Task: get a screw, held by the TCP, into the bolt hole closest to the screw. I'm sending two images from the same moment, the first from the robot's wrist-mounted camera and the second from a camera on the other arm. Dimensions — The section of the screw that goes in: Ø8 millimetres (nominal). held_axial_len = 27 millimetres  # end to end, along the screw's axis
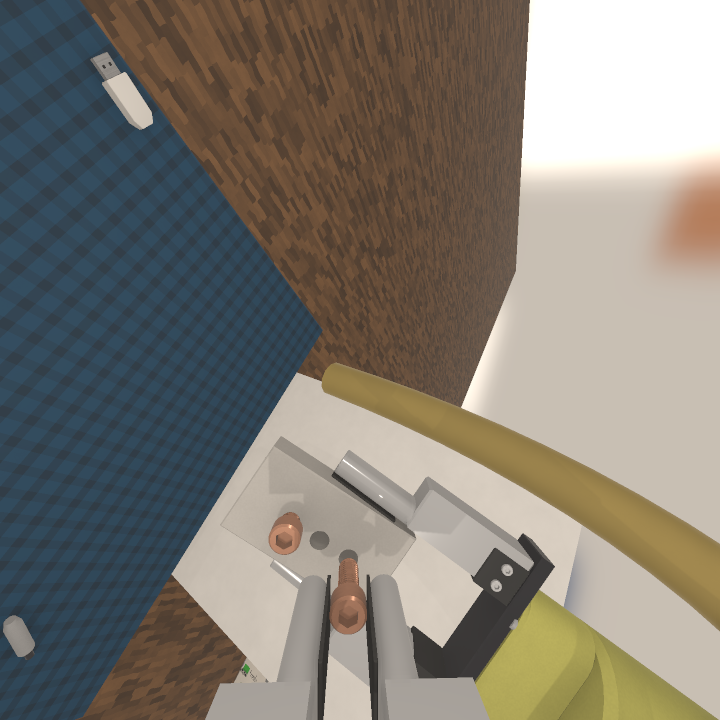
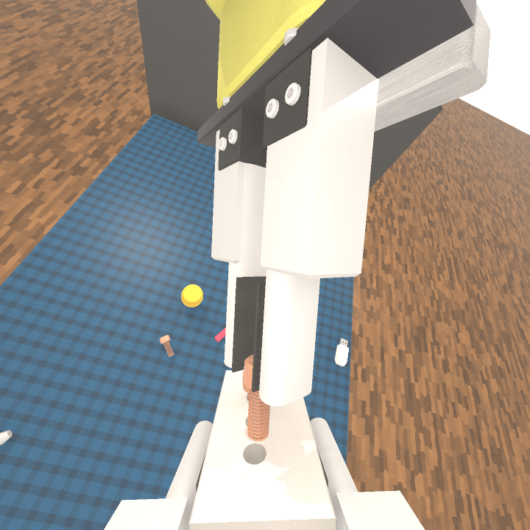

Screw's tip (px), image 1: (348, 567)
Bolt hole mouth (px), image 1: (348, 558)
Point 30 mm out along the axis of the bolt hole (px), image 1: (348, 616)
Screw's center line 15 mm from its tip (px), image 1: (348, 591)
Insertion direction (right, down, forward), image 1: [-0.03, -0.04, 1.00]
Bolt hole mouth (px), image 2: (254, 453)
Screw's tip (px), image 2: (257, 433)
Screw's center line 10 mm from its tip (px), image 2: (259, 406)
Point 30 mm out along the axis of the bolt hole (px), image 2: (253, 376)
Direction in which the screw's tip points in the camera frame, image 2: [-0.06, 0.99, 0.08]
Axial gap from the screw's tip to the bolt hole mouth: 7.4 mm
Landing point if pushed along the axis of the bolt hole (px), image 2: (258, 451)
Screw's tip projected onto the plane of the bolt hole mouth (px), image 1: (348, 555)

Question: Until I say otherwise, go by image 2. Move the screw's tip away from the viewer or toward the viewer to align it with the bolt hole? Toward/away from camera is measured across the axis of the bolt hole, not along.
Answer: Toward

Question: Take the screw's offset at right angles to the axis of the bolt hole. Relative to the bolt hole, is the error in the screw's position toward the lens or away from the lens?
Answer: Away from the lens

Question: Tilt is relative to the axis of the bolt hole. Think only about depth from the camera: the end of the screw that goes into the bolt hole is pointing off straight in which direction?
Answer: Toward the camera

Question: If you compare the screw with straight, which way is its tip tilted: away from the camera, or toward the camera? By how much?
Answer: Toward the camera, 3 degrees

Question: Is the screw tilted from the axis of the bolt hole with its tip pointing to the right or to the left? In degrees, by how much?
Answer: 4° left

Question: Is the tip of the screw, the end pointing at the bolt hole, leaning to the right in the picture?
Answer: No

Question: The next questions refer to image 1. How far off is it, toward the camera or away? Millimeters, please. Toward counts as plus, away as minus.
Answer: +1.4 mm

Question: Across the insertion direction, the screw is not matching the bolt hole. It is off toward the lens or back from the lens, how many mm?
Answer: Toward the lens, 1.4 mm.
